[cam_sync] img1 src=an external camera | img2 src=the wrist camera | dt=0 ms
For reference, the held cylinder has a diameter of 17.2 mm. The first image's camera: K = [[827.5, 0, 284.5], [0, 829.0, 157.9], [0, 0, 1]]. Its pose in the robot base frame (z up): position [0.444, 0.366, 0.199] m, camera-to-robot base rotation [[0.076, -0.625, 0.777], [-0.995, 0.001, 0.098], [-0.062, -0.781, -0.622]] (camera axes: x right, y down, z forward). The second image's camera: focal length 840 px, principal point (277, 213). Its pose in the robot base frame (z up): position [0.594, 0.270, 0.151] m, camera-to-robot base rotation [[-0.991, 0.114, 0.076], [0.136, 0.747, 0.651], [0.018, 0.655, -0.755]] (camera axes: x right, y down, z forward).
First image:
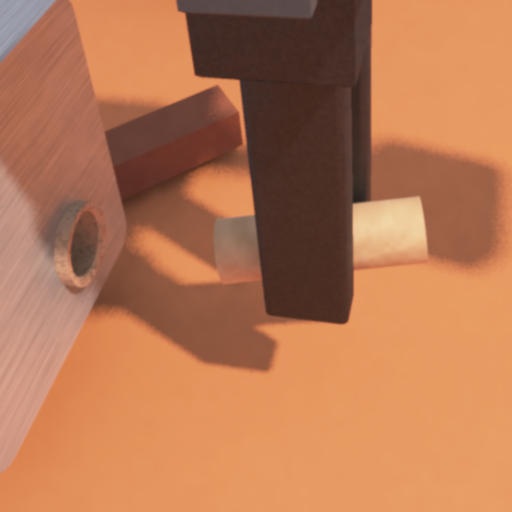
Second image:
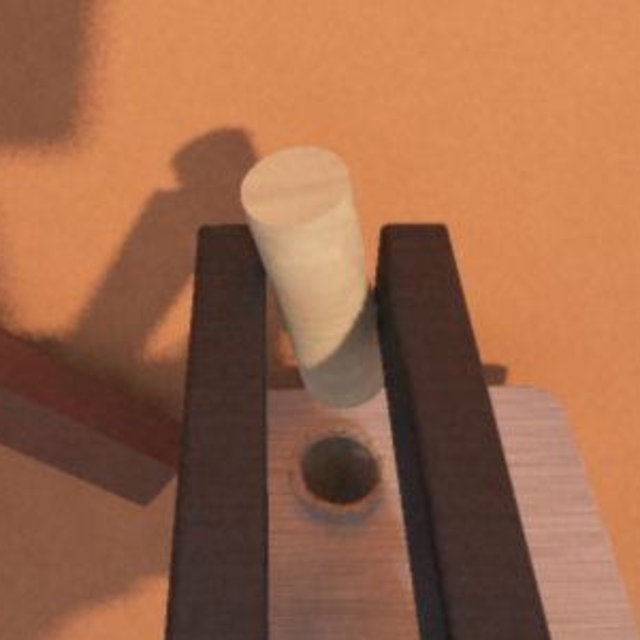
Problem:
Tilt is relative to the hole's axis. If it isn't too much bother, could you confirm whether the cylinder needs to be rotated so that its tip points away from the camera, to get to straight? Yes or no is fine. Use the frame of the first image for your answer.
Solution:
Yes
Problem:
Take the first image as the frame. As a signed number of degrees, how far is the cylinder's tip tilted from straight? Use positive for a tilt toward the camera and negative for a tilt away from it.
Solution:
+5°
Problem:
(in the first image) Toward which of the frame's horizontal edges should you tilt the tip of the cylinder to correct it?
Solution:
Toward the top edge
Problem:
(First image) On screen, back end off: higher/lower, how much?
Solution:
Higher, 12°
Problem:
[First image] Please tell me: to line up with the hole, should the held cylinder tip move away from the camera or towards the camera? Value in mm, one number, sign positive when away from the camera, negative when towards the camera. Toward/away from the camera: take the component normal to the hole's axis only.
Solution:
0.9
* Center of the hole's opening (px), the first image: (87, 244)
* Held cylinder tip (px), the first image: (220, 251)
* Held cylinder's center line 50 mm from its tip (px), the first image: (410, 231)
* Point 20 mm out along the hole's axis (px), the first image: (156, 252)
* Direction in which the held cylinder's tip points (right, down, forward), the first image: [-0.99, 0.11, 0.10]
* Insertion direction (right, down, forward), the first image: [-0.98, -0.08, 0.20]
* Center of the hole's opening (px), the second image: (339, 467)
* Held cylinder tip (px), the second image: (345, 370)
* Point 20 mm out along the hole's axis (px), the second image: (344, 415)
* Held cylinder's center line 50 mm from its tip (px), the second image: (298, 199)
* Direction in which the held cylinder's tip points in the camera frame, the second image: [0.21, 0.68, 0.71]
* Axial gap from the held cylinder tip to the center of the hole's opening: 38.1 mm
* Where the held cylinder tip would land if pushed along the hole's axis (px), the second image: (336, 475)
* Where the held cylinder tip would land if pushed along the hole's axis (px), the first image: (87, 236)
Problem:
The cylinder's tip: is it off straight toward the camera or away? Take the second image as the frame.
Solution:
Away, by 7°.
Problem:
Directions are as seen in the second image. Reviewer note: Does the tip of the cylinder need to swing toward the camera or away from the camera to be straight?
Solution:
The tip needs to swing 7° toward the camera.
